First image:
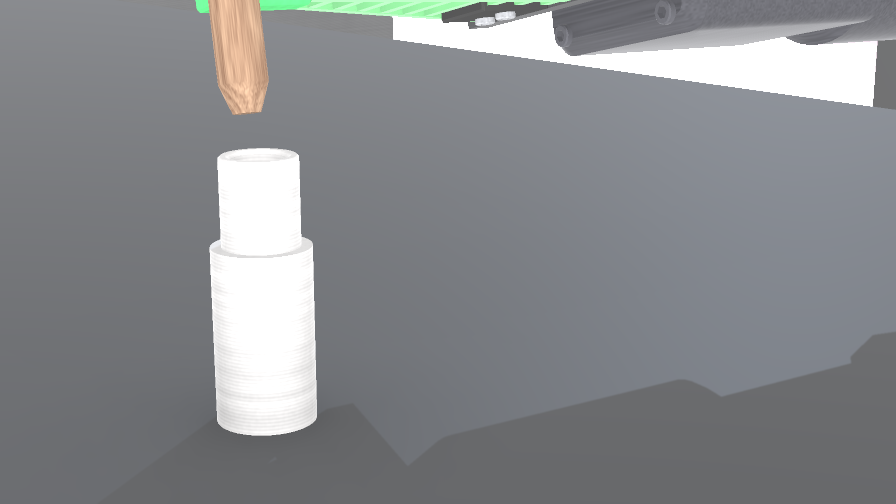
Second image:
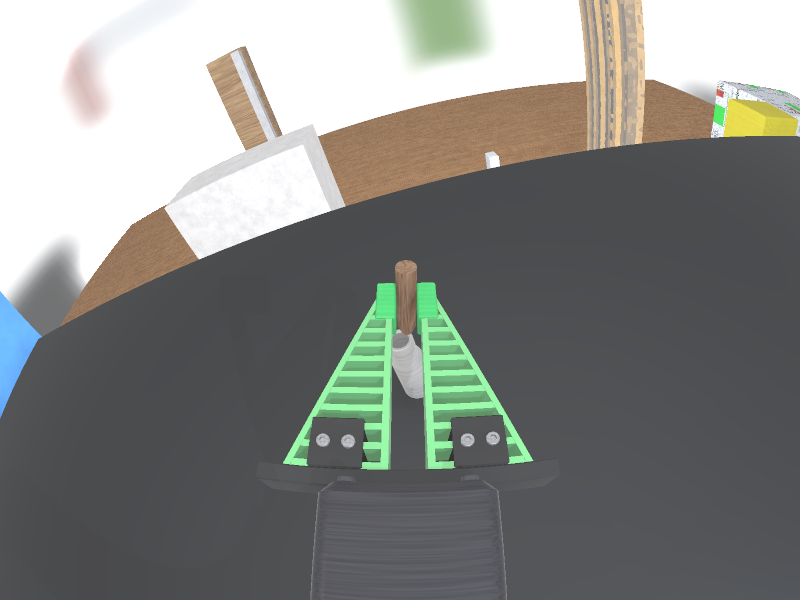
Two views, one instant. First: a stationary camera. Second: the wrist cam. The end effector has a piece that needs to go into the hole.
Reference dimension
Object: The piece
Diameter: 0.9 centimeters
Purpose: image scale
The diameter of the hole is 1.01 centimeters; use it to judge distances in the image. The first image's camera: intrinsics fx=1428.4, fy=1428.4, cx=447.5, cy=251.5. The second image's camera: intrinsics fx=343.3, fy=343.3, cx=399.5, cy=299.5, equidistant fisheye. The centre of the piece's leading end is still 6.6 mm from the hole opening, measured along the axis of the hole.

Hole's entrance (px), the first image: [258, 155]
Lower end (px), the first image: [247, 113]
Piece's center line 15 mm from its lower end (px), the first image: [237, 28]
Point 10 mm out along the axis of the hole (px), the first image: [256, 98]
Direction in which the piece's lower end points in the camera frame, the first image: [0.11, 0.99, 0.06]
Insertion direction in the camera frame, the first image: [0.00, 0.97, 0.25]
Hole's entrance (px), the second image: [399, 339]
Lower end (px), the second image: [406, 331]
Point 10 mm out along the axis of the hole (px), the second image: [394, 327]
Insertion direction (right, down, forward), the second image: [0.25, 0.68, 0.69]
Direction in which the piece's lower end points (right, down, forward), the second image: [0.02, 0.69, 0.72]
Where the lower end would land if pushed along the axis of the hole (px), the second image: [409, 338]
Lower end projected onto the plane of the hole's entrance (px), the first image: [248, 149]
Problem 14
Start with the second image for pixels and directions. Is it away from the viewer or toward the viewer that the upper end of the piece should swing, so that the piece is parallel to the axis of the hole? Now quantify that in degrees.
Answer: Away, 5 degrees
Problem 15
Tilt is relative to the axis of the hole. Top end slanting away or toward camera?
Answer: toward
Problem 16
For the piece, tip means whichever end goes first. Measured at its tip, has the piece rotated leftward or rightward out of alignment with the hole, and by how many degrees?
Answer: Leftward, 12°
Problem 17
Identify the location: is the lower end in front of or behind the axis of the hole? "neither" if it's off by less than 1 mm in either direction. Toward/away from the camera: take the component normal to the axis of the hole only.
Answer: In front
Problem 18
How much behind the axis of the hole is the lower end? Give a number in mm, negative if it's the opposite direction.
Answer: -2.3
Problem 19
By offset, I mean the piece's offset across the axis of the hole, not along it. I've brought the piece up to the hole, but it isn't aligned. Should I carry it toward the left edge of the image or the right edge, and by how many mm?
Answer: The left edge, 5.2 mm
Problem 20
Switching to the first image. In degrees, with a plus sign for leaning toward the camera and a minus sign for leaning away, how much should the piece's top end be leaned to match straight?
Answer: +12°
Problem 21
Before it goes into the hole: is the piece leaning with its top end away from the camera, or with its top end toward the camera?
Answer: away
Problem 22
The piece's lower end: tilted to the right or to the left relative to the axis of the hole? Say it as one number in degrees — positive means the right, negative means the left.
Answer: 5
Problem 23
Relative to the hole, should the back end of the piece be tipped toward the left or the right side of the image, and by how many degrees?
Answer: Toward the right side, 5 degrees
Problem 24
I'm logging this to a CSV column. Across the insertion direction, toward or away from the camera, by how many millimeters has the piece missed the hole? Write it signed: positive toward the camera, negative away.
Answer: -5.4
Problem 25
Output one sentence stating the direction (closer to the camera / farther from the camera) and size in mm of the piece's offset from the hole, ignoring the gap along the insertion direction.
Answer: The piece is 5.4 mm farther from the camera.
